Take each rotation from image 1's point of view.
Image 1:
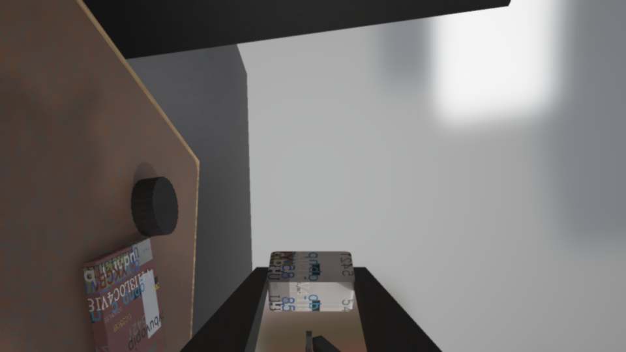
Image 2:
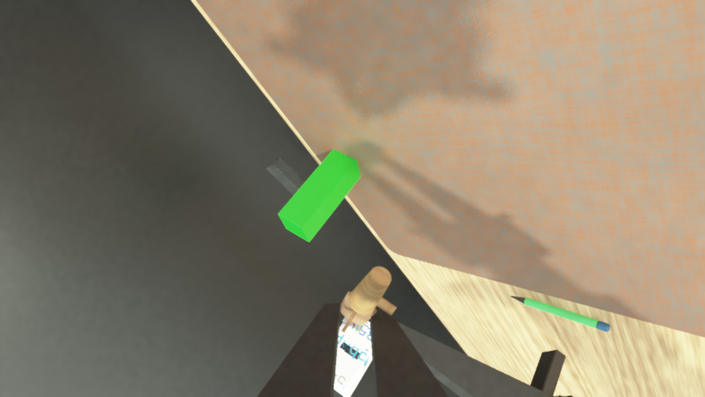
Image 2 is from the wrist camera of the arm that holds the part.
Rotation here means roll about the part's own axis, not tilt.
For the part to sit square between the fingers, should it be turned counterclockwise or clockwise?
clockwise
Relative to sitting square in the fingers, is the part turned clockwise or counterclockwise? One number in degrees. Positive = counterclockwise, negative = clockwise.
31.4
